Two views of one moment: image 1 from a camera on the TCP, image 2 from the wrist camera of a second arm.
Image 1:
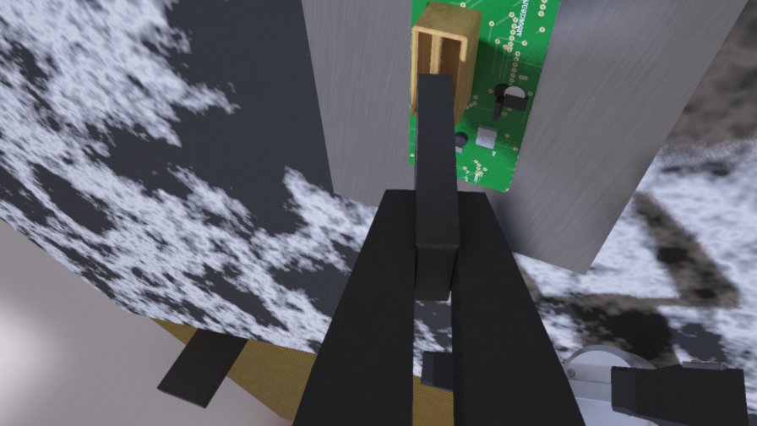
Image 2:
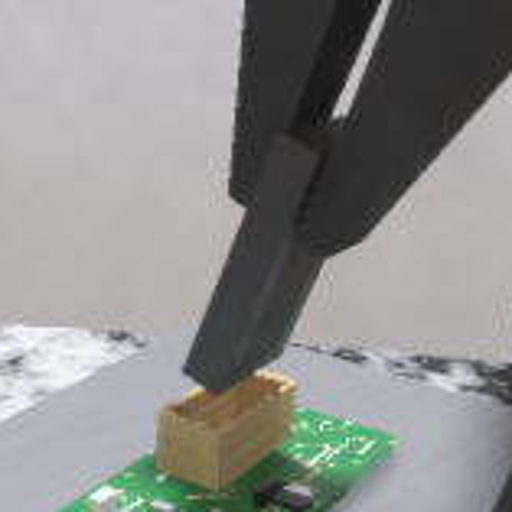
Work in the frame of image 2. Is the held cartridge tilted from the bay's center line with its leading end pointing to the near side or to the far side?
Far side
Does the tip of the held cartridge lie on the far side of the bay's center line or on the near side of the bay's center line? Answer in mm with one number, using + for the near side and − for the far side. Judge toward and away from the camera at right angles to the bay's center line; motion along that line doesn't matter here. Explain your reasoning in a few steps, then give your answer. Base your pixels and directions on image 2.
Image 2: leading end at (231, 366), bay at (229, 394)
Image 1: leading end at (432, 108), bay at (435, 80)
Let g be the gap along the axis, d the offset away from image 2's camera, and s the offset to the right in image 2
s ≈ 0.2 mm
In image 2 it looks 6.8 mm out along the axis: 0.91 g + 0.41 d = 6.8
In image 1 it looks 3.5 mm across the axis (right is positive): -0.77 d + 0.63 s = 3.5
Solving: g = 9.4 mm, d = -4.4 mm
Answer: 4.4
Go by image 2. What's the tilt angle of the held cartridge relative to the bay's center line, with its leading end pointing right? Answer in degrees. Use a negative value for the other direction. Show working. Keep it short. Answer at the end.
Leading end at (231, 366)
50 mm back along its center line: (308, 188)
If it were straight, that would be at (241, 160)
The difference has a component of 67.1 px right
At about 4.6 px/mm, that's 67.1 / 4.6 = 14.6 mm
Its back end leans asin(14.6 / 50) = 17° that way, so its leading end points left
Answer: -17
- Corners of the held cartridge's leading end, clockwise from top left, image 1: (420, 73), (449, 74), (442, 138), (417, 137)
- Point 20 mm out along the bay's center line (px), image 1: (414, 118)
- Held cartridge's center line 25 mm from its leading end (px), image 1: (432, 164)
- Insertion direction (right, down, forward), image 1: [0.40, -0.74, 0.54]
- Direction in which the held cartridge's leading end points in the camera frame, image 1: [0.05, -0.81, 0.58]
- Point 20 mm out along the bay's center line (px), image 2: (233, 318)
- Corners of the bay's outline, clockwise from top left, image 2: (167, 409), (239, 366), (287, 380), (218, 425)
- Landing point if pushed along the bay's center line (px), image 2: (229, 401)
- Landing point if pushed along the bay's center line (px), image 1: (441, 91)
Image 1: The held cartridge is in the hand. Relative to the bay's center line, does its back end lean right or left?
Right
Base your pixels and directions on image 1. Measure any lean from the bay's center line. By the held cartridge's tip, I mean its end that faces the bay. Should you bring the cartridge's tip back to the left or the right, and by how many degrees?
The right, 20°
